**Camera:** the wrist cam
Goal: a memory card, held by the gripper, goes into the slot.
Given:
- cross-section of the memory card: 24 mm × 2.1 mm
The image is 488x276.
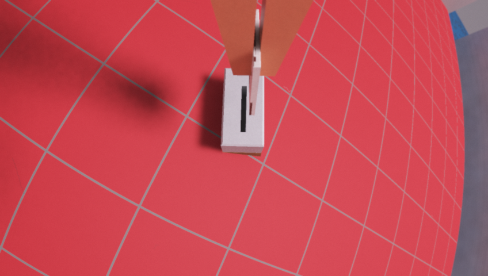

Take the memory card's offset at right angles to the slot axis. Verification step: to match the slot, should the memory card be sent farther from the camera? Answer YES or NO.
YES
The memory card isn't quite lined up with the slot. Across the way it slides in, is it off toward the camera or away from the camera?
toward
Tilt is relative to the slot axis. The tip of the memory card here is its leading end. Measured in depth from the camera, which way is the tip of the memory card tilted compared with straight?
Toward the camera
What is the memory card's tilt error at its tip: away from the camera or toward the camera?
The tip is off by 8° toward the camera.
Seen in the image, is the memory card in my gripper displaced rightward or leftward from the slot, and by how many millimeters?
Rightward, 3 mm
